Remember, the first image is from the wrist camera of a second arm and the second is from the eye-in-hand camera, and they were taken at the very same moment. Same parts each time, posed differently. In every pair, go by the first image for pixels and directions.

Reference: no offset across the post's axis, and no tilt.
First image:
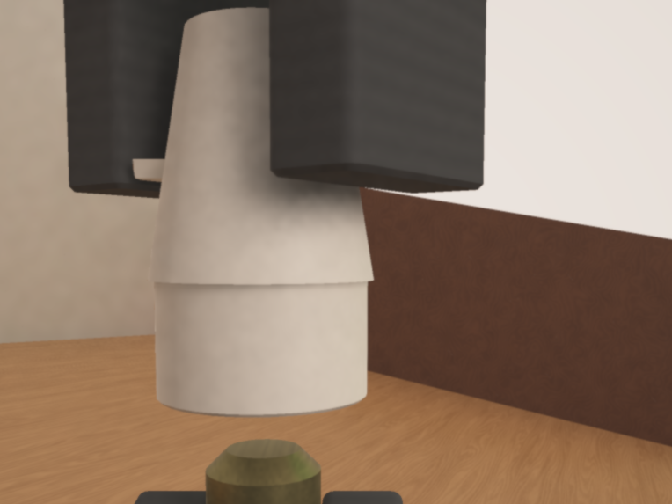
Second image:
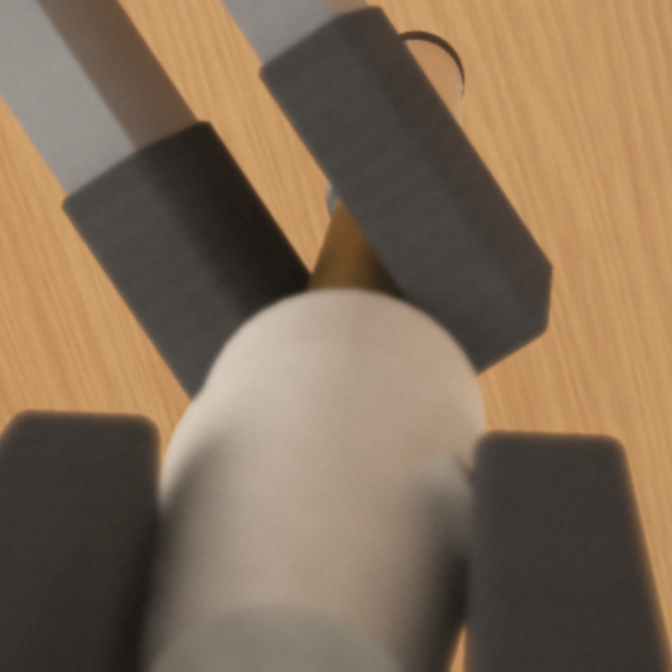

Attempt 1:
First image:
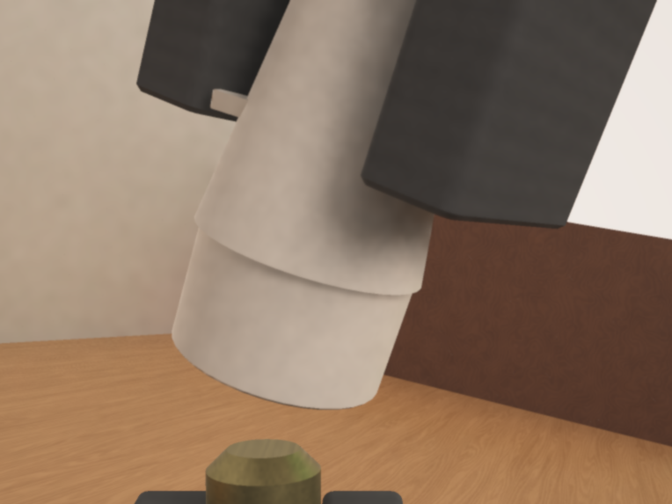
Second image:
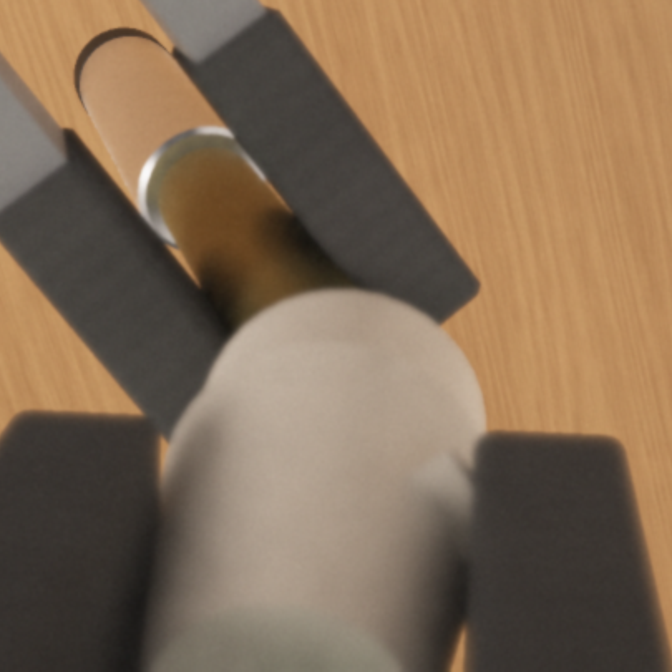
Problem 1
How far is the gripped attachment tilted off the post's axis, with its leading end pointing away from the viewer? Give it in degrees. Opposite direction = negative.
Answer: 14

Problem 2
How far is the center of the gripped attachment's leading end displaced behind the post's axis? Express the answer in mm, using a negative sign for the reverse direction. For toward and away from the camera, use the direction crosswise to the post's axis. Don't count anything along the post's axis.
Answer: -1

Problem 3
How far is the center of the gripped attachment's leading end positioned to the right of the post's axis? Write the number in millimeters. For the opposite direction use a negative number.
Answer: 1

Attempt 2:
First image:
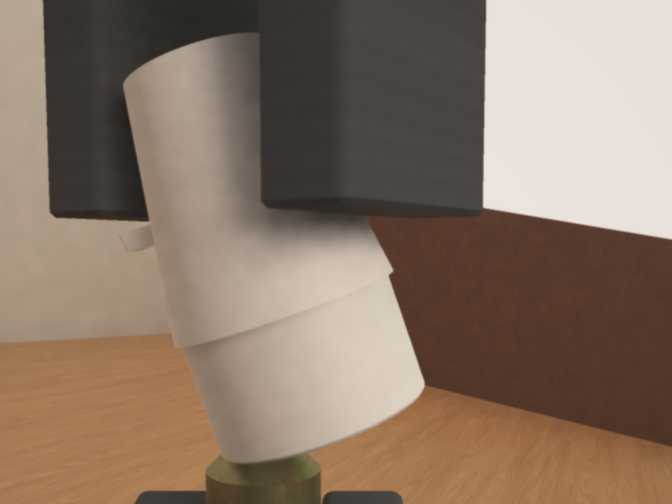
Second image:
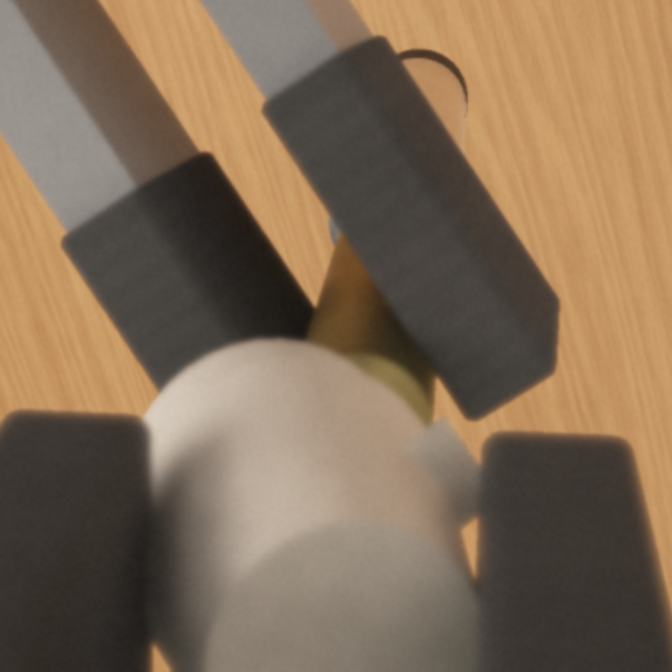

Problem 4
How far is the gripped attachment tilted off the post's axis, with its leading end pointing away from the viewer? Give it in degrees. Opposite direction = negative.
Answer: 1

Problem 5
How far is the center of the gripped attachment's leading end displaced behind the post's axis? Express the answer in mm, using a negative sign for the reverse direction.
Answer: -2

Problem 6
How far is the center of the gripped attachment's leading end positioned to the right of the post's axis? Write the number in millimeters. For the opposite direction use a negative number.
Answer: 6
